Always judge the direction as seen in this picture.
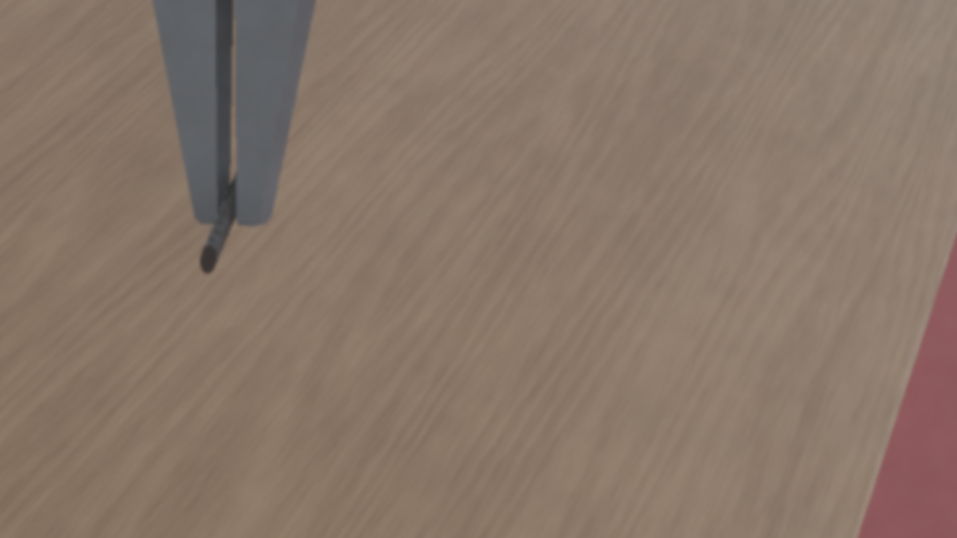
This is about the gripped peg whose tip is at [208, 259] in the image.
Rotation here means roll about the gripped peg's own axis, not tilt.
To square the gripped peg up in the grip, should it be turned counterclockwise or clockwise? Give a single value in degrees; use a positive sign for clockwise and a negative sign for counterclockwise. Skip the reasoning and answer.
-18
